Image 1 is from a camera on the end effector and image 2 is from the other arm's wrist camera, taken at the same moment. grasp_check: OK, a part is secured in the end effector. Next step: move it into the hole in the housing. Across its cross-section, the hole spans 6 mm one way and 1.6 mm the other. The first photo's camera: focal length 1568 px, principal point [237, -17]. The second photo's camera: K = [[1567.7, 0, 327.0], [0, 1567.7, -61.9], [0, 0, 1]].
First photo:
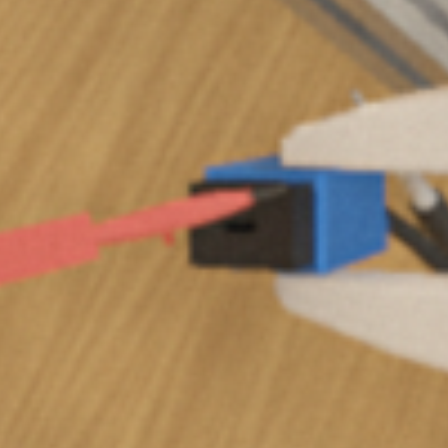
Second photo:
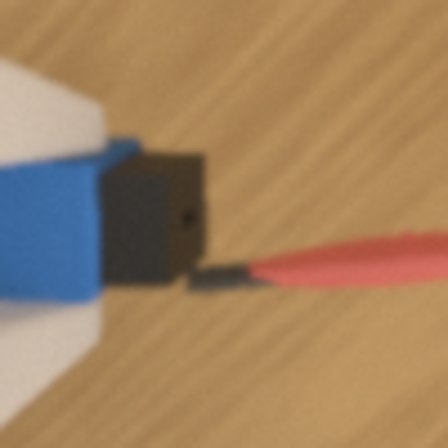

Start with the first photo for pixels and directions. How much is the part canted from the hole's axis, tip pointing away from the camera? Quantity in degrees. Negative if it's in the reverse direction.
-15
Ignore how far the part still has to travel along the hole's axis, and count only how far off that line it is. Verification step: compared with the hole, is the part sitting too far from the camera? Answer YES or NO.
NO
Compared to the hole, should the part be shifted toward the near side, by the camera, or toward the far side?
Toward the far side, 7.8 mm.
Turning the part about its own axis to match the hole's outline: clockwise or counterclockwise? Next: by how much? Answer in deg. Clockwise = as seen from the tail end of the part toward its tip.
Unclear from this view: probably between 47° clockwise and 12° clockwise. A closer look or another angle would help.
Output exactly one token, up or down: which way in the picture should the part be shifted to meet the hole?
down
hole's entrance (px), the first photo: [239, 227]
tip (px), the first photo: [276, 191]
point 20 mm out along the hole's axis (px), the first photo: [179, 243]
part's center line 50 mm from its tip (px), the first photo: [26, 252]
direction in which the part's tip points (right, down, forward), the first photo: [0.62, -0.04, 0.78]
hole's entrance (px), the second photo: [188, 217]
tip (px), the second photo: [186, 279]
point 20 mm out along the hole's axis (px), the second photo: [360, 220]
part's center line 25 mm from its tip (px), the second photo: [410, 258]
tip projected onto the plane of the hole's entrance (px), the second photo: [173, 279]
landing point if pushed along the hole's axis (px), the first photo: [280, 190]
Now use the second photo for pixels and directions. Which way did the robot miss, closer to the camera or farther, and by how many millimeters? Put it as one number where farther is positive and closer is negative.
-5.2 mm
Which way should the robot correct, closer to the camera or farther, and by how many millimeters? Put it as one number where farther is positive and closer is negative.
+5.2 mm
